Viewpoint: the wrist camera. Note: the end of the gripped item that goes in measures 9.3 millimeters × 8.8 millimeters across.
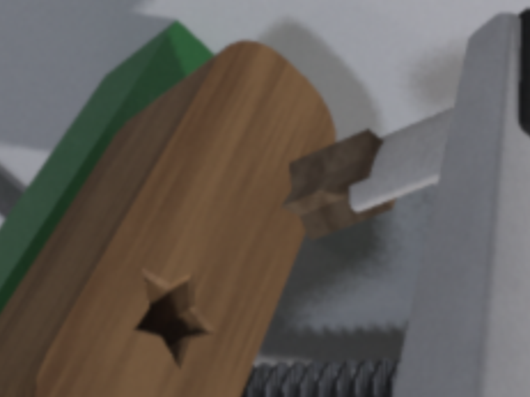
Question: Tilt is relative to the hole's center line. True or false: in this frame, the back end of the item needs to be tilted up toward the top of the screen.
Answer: True
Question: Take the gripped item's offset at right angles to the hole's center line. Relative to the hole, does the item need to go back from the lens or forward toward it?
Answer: Forward toward the lens, 6.0 mm.
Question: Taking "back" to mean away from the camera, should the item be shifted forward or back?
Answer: forward
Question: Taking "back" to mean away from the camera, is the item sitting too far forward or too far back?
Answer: too far back
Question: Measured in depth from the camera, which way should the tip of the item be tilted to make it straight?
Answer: Toward the camera
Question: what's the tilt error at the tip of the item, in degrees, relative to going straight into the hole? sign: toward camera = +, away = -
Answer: -4°
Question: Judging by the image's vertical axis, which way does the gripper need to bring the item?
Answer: Down
